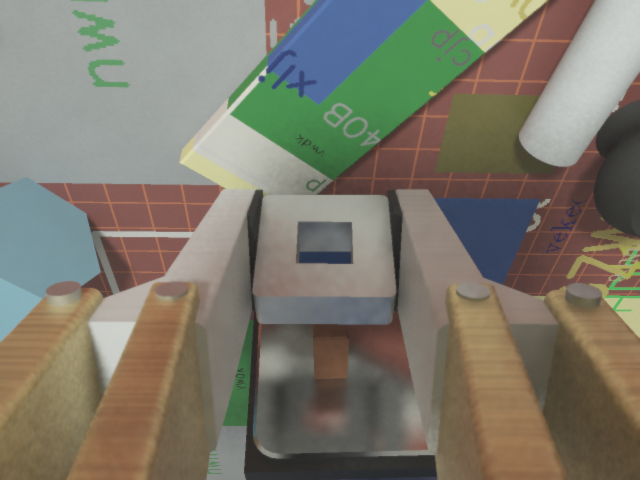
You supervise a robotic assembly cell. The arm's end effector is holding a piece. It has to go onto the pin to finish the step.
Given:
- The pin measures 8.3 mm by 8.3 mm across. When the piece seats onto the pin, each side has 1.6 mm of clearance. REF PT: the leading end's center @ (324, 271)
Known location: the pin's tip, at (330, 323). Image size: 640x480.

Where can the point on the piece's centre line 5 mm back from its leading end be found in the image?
(324, 256)
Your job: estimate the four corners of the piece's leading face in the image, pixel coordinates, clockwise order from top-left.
(266, 224), (384, 225), (392, 325), (256, 324)
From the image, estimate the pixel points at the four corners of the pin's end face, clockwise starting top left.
(315, 311), (344, 311), (346, 336), (315, 337)
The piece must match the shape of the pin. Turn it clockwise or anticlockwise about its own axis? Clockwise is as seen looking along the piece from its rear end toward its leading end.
anticlockwise
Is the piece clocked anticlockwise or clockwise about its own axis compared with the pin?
clockwise
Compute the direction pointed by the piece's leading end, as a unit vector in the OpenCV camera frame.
[0.01, 0.66, 0.75]
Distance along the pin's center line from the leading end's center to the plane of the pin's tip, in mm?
14.7 mm
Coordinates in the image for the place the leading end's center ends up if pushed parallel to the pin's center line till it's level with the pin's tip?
(325, 309)
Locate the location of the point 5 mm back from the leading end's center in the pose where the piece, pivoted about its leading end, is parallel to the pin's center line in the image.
(324, 256)
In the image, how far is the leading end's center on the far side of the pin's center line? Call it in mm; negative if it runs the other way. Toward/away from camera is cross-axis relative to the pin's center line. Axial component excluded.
4.0
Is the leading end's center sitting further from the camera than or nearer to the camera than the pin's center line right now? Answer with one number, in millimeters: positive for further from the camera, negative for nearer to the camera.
4.0
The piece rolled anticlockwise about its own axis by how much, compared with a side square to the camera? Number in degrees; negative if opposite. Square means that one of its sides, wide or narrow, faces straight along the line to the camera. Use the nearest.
-0.8
